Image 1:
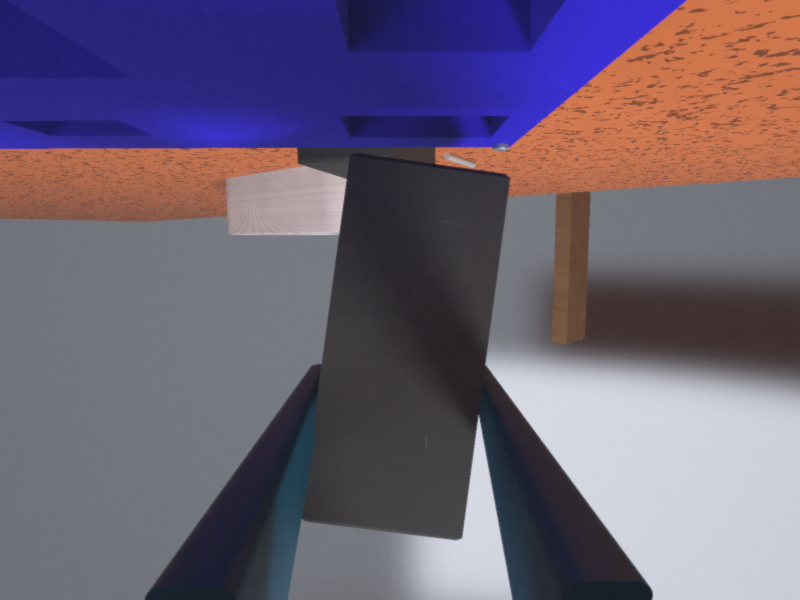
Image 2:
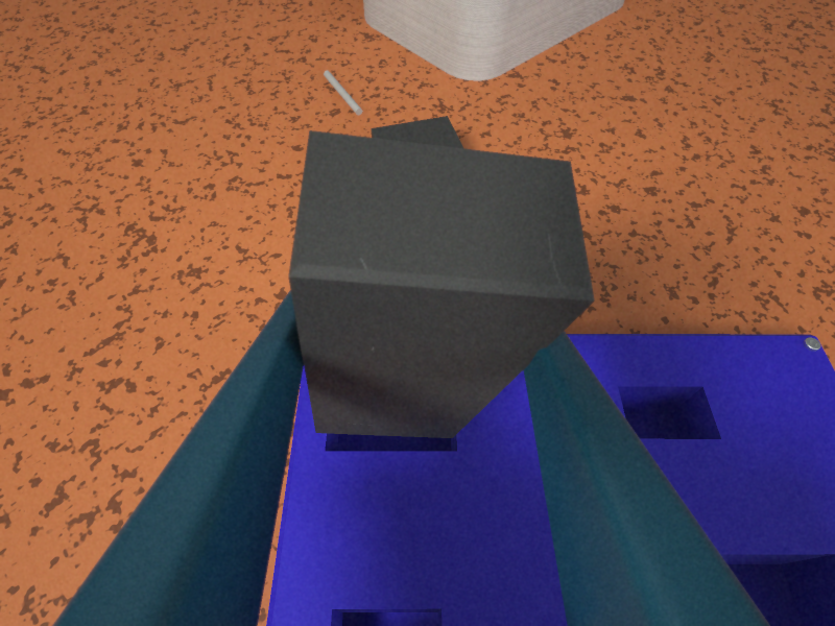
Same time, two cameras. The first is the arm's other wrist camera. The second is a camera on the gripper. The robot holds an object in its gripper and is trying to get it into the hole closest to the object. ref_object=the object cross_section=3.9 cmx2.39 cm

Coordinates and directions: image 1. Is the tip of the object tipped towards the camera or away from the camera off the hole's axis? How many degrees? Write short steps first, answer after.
If it were straight, the object would be seen about 83° from end-on
It's seen about 75° from end-on
Its rear end leans 83 - 75 = 8° towards the camera, so its tip points away from the camera
Answer: 8 deg away

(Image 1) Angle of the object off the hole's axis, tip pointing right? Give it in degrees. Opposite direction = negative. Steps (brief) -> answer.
Tip at [427, 174]
50 mm back along its center line: [402, 362]
If it were straight, that would be at [427, 359]
The difference has a component of 24.6 px left
At about 3.7 px/mm, that's 24.6 / 3.7 = 6.6 mm
Its rear end leans asin(6.6 / 50) = 8° that way, so its tip points right
Answer: 8

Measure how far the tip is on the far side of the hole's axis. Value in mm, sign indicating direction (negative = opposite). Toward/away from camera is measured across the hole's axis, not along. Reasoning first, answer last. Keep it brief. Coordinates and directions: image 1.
Image 1: tip at [427, 174], hole at [422, 127]
Image 2: tip at [386, 396], hole at [392, 411]
Let g be the gap along the axis, d the offset away from image 1's camera, and s the offset to the right in image 1
s ≈ 1.3 mm
In image 1 it looks 11.7 mm out along the axis: 0.98 g + 0.21 d = 11.7
In image 2 it looks 4.8 mm out along the axis: 0.37 g + 0.93 d + 0.05 s = 4.8
Solving: g = 11.9 mm, d = 0.4 mm
Answer: 0.4
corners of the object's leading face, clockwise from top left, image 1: [355, 152], [505, 173], [488, 193], [361, 175]
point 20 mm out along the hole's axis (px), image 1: [422, 205]
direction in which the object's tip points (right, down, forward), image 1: [0.13, -0.99, 0.01]
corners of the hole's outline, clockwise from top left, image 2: [332, 375], [453, 376], [457, 451], [324, 451]
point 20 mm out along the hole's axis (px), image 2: [389, 385]
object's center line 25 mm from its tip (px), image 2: [395, 368]
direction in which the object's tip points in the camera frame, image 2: [-0.15, 0.43, 0.89]
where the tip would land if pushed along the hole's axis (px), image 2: [388, 411]
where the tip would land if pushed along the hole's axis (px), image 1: [427, 127]
